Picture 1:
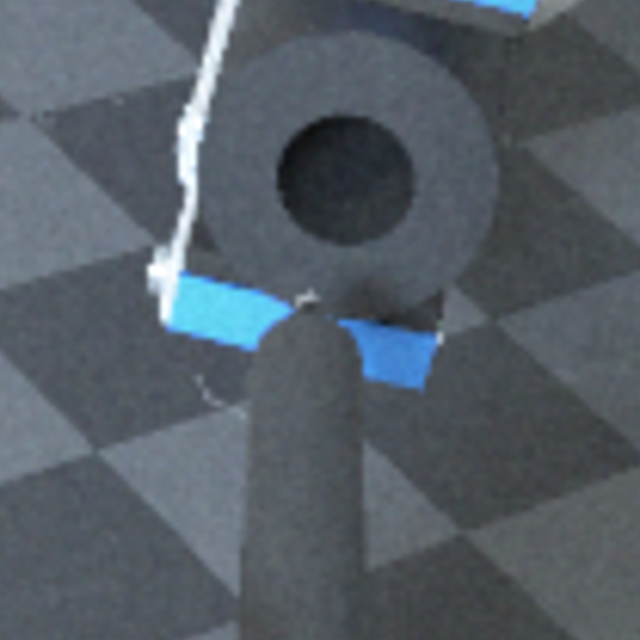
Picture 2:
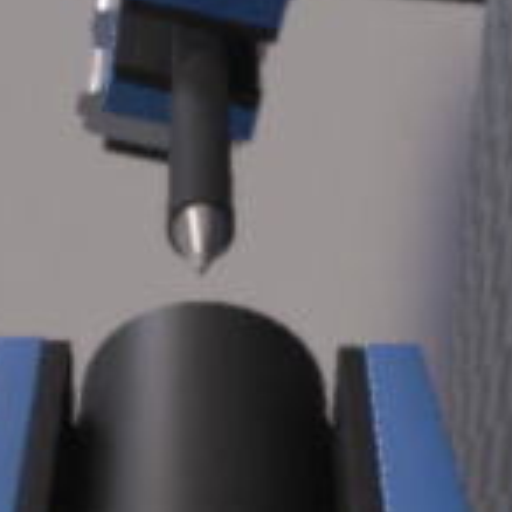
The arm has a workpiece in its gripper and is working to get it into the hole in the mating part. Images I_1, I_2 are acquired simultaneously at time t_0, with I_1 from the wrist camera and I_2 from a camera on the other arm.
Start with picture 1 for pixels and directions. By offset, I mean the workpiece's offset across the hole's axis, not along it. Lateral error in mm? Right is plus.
-1.3 mm
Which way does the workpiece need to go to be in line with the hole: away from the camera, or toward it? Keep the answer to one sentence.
It needs to go away from the camera.
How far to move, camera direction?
0.7 mm away from the camera.
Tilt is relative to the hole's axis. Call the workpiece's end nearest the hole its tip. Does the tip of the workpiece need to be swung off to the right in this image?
Yes.
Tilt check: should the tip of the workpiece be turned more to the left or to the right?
right
